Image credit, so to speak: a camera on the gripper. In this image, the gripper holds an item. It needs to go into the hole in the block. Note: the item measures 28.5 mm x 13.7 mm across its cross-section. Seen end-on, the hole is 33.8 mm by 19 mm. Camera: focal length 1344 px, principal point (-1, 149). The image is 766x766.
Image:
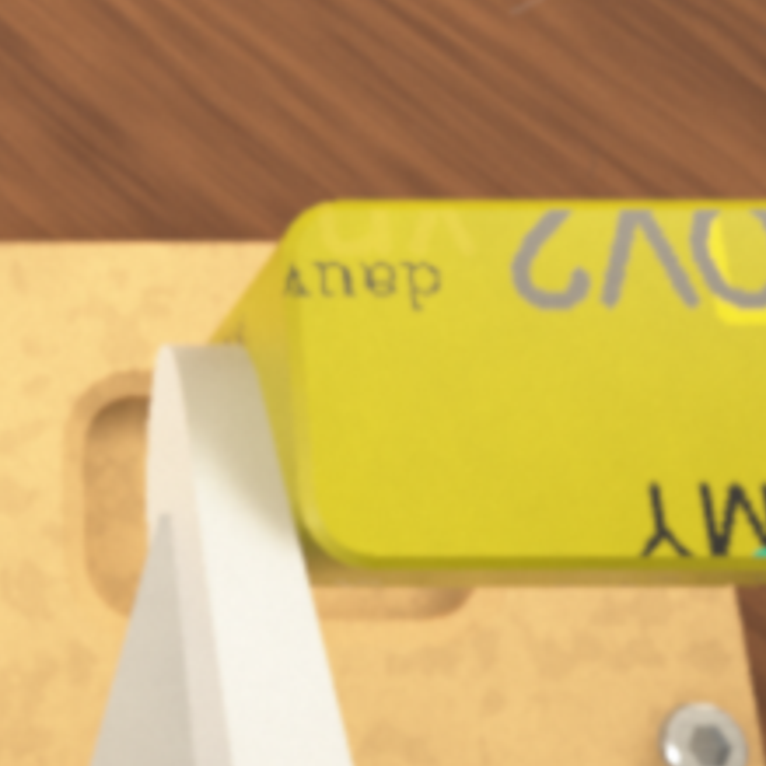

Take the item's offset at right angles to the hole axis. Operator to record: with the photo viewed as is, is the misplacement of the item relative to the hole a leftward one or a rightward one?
Rightward

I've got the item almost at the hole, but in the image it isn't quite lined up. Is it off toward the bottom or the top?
bottom

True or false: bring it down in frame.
False

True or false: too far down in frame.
True
